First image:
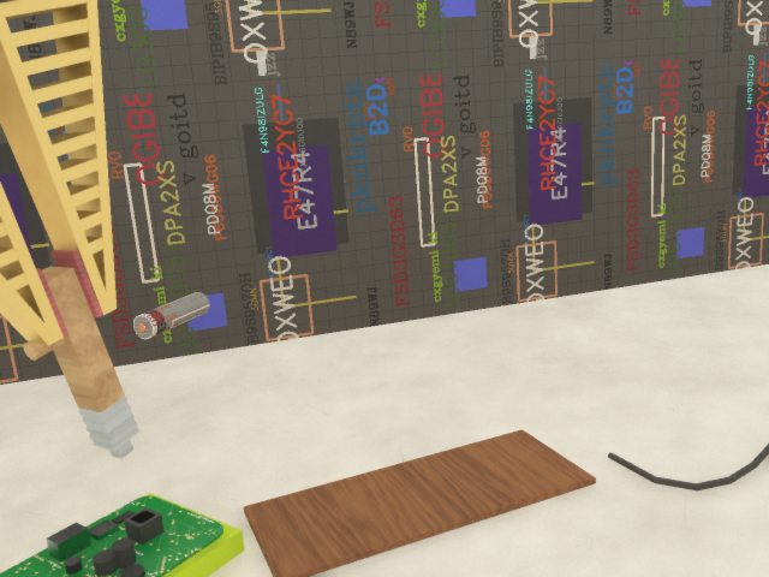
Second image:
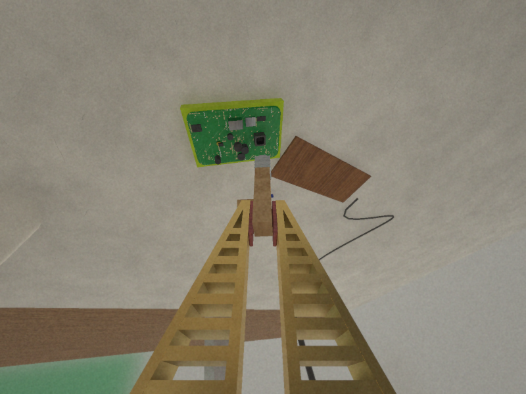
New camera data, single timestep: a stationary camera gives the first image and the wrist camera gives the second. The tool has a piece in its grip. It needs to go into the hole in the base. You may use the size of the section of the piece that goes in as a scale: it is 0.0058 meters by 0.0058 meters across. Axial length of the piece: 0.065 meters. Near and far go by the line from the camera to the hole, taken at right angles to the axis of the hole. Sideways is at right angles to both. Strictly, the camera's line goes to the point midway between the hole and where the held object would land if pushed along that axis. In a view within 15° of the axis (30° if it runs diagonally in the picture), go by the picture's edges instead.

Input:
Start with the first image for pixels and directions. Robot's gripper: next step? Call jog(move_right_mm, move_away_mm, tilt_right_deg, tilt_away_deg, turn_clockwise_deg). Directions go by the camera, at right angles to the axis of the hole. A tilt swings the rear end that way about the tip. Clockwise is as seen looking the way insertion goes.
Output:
jog(2.6, 1.9, 10, 6, 4)
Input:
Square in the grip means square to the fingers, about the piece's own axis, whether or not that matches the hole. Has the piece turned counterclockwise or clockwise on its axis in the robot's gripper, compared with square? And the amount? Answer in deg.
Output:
Hard to tell from this view: probably between 10.0° clockwise and 21.0° counterclockwise. A closer look or another angle would help.
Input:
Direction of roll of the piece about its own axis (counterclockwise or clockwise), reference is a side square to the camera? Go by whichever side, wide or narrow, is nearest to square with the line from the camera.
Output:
Counterclockwise
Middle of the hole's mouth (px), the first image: (142, 517)
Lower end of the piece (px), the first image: (123, 452)
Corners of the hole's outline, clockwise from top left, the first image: (128, 519), (145, 509), (156, 514), (140, 524)
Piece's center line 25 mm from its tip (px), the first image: (96, 389)
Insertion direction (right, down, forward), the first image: [0.07, 0.97, 0.24]
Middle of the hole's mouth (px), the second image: (260, 141)
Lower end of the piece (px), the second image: (262, 158)
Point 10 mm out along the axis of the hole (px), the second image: (262, 146)
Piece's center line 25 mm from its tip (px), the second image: (262, 178)
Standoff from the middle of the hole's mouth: 26 mm
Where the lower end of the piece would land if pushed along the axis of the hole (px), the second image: (256, 141)
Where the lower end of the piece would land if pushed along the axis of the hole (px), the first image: (135, 521)
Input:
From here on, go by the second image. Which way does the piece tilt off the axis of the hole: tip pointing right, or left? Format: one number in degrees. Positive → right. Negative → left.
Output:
11.3
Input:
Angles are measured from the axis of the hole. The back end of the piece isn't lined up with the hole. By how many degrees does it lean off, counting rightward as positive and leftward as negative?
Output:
-11.3°
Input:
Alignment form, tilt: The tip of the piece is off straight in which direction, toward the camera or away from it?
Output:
The tip is off straight by 4.0° away from the camera.
